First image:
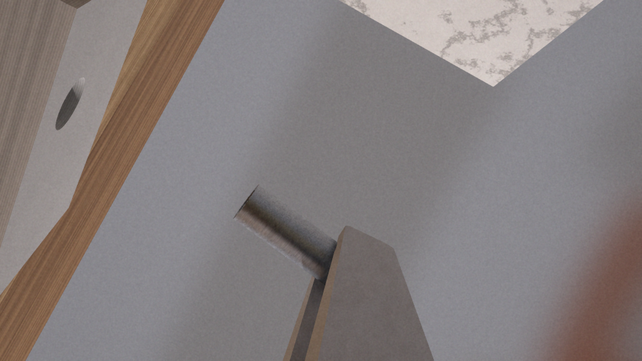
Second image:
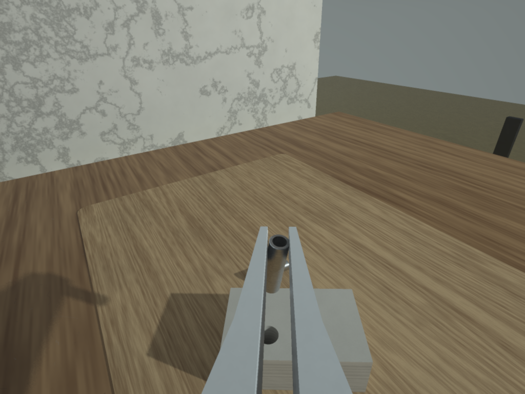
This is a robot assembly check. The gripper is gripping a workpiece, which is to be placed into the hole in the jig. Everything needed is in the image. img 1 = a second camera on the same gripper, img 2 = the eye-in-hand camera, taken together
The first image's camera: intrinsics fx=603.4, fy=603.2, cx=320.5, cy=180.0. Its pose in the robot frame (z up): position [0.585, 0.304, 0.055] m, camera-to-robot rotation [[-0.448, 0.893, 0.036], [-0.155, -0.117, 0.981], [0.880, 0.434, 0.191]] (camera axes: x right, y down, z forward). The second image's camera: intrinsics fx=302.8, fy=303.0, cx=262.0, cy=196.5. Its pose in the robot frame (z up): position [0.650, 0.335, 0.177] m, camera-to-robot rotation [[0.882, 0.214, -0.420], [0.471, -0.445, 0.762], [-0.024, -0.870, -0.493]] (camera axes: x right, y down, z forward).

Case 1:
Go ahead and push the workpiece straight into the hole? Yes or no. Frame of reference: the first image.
No. Tilt the workpiece's back end 11° toward the top of the picture and 3° to the far side, pivoting on its tip. Shift the workpiece 3 mm toward the top of the picture. Then push it straight in.
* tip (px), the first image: (246, 201)
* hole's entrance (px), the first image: (70, 103)
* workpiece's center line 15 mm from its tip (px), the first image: (303, 243)
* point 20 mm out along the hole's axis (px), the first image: (164, 148)
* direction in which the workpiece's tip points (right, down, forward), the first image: [-0.79, -0.60, -0.13]
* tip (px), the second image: (270, 285)
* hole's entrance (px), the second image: (268, 334)
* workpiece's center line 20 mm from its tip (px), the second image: (276, 258)
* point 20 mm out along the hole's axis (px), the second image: (267, 310)
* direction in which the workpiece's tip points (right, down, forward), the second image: [-0.10, 0.78, 0.61]
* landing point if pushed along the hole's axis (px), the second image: (271, 337)
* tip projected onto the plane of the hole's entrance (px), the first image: (63, 115)
